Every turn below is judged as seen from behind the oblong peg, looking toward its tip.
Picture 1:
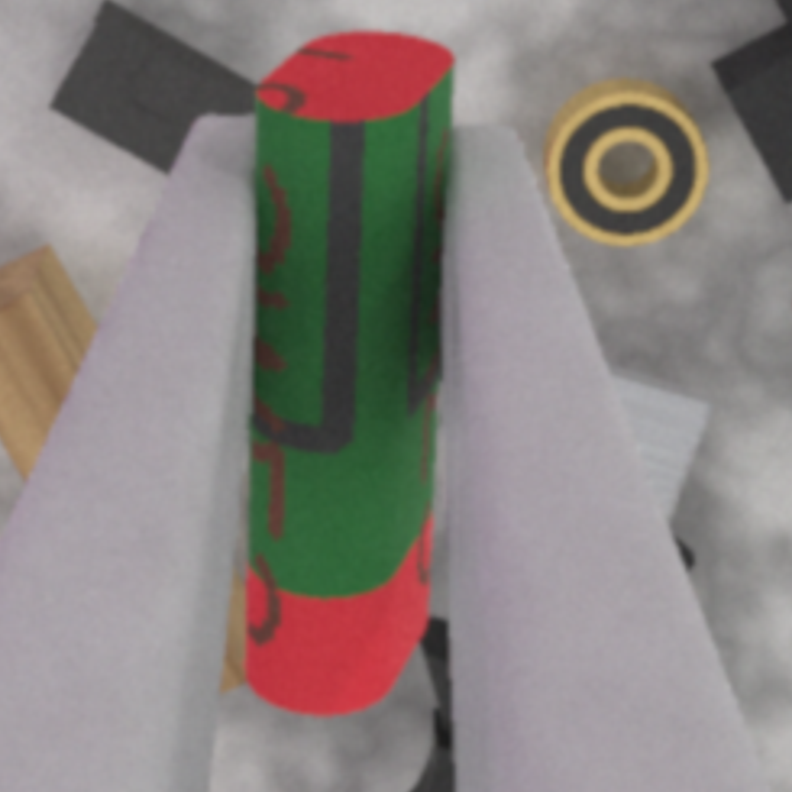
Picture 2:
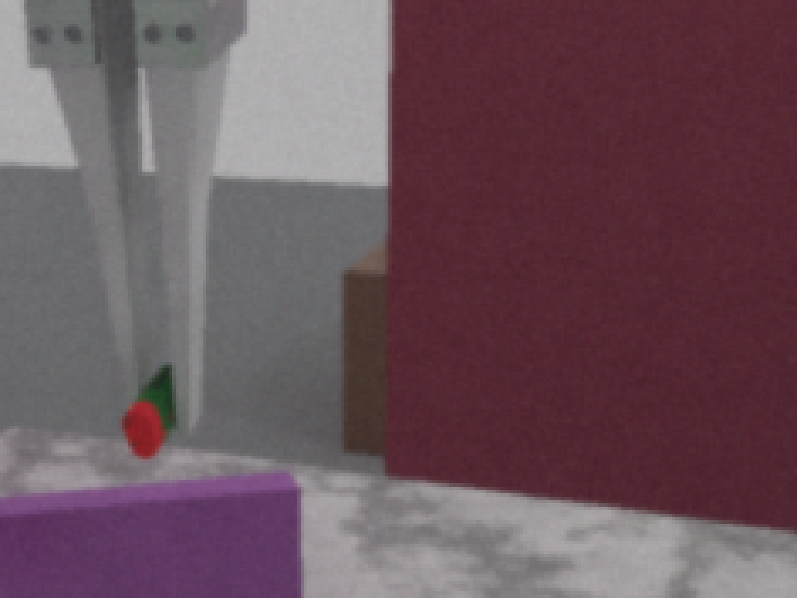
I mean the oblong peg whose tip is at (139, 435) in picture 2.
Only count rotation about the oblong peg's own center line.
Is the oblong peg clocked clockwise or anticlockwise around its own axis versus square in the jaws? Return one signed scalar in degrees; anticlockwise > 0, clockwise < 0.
-18
